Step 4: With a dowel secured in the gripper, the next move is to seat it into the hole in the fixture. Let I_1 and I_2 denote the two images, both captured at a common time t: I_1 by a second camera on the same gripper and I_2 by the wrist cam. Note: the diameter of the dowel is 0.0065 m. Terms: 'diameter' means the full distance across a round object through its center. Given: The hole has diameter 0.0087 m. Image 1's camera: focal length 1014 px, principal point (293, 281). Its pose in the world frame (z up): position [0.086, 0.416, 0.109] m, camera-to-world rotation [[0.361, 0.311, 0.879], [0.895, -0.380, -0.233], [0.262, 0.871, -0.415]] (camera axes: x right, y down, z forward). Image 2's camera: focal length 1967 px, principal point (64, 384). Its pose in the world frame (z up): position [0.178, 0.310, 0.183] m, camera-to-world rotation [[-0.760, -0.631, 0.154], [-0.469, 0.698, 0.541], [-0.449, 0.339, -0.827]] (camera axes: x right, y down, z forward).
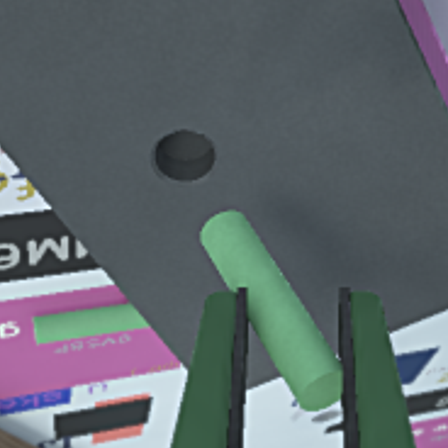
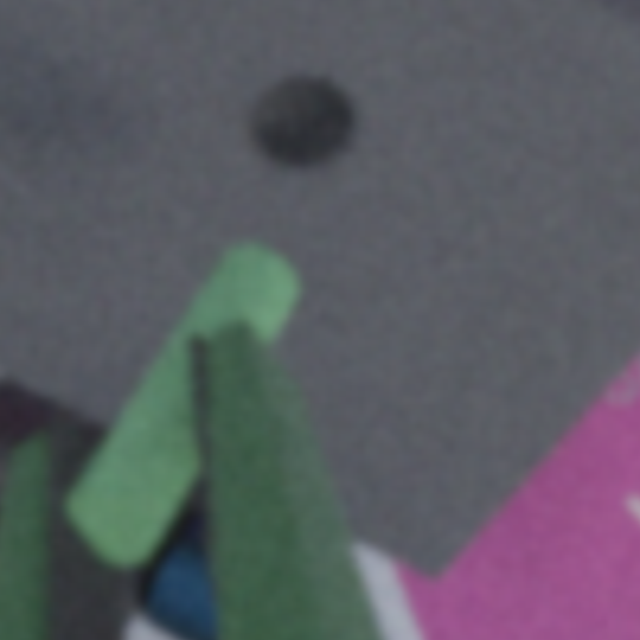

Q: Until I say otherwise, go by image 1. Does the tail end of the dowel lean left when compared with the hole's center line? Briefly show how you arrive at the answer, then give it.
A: Leading end at (223, 230)
20 mm back along its center line: (291, 338)
If it were straight, that would be at (229, 338)
The difference has a component of 63.1 px right
At about 8.65 px/mm, that's 63.1 / 8.65 = 7.3 mm
Its tail end leans asin(7.3 / 20) = 21° that way, so its leading end points left
Final answer: No
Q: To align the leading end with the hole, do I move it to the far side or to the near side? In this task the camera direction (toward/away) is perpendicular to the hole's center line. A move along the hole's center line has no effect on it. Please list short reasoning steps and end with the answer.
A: Image 1: leading end at (223, 230), hole at (185, 159)
Image 2: leading end at (257, 279), hole at (300, 124)
Let g be the gap along the axis, d the offset away from image 1's camera, and s the offset to the right in image 1
s ≈ 5.0 mm
In image 1 it looks 9.1 mm out along the axis: 0.56 g + 0.83 d - 0.03 s = 9.1
In image 2 it looks 11.7 mm out along the axis: 0.47 g - 0.78 d + 0.41 s = 11.7
Solving: g = 18.4 mm, d = -1.3 mm
Final answer: Far side
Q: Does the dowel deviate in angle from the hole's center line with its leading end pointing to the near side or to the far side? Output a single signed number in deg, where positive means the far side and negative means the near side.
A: -5
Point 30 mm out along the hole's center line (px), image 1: (185, 298)
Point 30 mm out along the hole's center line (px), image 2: (308, 321)
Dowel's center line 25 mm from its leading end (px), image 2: (129, 493)
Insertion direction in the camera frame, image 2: [0.08, -0.58, 0.81]
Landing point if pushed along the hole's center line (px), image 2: (257, 163)
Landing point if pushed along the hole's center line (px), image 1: (220, 150)
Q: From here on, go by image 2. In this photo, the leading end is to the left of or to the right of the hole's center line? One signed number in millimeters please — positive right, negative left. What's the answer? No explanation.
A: -3.7
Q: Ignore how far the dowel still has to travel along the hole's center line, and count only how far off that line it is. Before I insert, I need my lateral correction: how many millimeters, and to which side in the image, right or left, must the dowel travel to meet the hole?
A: 3.7 mm, right
